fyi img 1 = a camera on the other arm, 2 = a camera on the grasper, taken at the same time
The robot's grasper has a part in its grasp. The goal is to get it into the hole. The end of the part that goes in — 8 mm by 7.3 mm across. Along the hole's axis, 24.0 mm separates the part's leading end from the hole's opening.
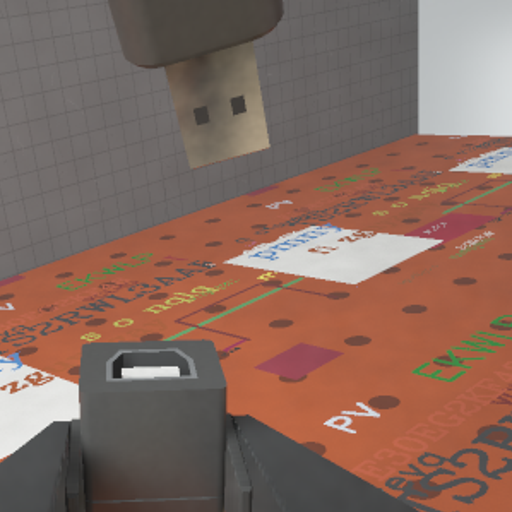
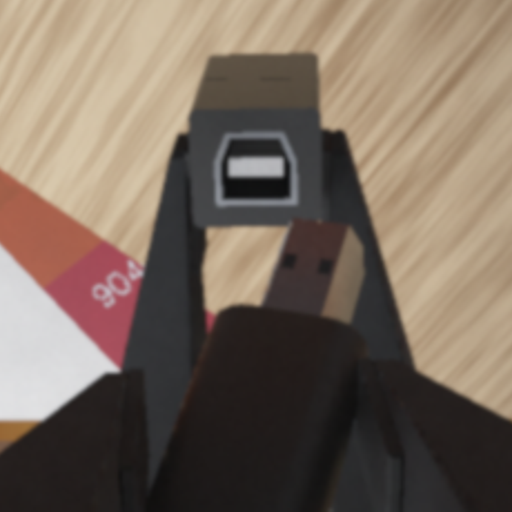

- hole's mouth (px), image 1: [150, 364]
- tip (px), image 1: [224, 139]
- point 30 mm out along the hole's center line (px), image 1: [145, 76]
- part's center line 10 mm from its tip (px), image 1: [205, 48]
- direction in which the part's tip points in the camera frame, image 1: [0.24, 0.59, 0.77]
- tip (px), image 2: [323, 243]
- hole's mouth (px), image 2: [255, 169]
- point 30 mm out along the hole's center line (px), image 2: [241, 274]
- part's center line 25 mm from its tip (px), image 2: [255, 458]
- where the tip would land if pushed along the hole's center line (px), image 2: [321, 164]
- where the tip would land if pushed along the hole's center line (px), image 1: [220, 360]
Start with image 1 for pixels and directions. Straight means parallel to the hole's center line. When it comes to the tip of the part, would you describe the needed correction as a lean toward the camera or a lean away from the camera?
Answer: Toward
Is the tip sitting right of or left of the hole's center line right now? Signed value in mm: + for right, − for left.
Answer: +7.8
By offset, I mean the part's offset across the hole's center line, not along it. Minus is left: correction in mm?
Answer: -7.8 mm
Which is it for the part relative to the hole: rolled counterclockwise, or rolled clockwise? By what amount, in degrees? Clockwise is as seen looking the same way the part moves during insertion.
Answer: 0 deg
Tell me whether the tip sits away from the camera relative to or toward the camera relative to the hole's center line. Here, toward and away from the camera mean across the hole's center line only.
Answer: away
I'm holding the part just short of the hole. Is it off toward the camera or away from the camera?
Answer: It's off away from the camera.
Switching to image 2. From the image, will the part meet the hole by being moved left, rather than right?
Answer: Yes
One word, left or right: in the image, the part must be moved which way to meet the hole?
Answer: left
